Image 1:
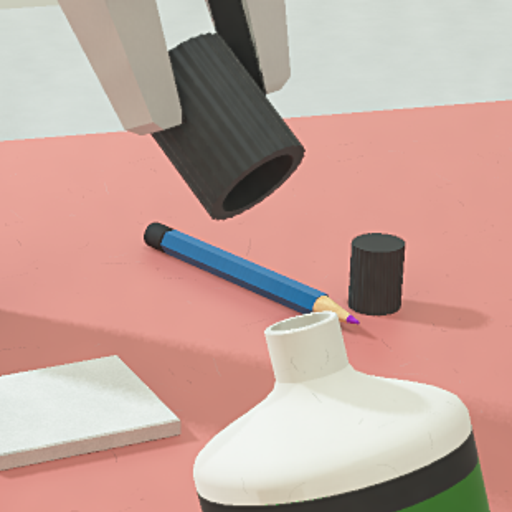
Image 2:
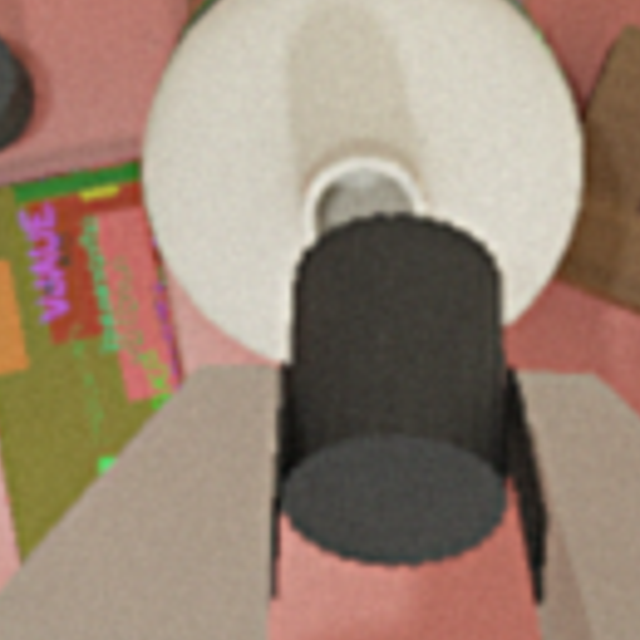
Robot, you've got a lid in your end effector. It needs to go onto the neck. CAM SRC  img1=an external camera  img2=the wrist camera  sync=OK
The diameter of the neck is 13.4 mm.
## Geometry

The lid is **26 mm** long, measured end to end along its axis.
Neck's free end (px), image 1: (300, 322)
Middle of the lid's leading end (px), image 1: (257, 183)
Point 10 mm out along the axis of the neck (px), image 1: (287, 268)
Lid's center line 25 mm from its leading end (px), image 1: (178, 75)
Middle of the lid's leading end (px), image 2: (397, 283)
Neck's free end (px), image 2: (364, 218)
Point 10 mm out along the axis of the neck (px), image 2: (364, 243)
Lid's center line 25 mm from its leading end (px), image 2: (394, 498)
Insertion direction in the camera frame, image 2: [-0.02, -0.25, 0.97]
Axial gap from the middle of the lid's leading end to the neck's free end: 26.2 mm
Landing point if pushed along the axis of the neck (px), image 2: (392, 214)
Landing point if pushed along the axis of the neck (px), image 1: (291, 326)
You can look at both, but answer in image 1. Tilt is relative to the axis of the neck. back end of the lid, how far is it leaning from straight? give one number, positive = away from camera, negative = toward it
+25°
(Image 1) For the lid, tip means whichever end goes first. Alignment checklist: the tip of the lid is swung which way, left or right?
right
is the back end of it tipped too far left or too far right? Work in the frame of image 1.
left
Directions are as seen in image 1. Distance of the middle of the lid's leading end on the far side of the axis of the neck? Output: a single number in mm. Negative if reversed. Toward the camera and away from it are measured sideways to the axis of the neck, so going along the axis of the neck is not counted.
-2.5
